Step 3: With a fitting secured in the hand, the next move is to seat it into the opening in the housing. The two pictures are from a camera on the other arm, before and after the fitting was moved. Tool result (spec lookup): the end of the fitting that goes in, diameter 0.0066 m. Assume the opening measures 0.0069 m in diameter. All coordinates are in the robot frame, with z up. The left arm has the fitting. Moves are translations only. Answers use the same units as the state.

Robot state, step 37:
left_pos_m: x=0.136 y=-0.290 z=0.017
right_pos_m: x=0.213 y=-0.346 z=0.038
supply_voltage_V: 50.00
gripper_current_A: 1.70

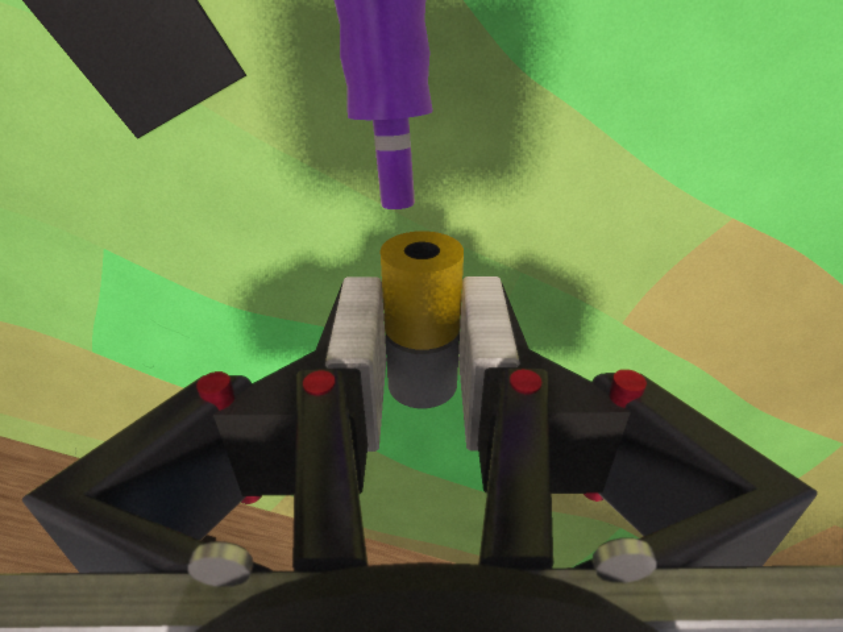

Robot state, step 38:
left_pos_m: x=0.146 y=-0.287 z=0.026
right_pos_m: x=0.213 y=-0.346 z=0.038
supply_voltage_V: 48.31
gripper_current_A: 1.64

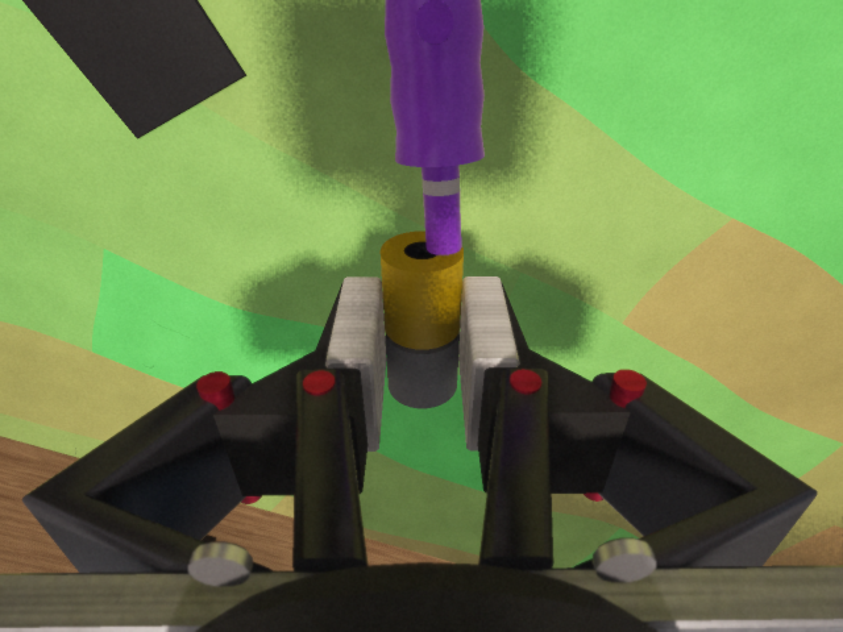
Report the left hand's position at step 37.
x=0.136 y=-0.290 z=0.017
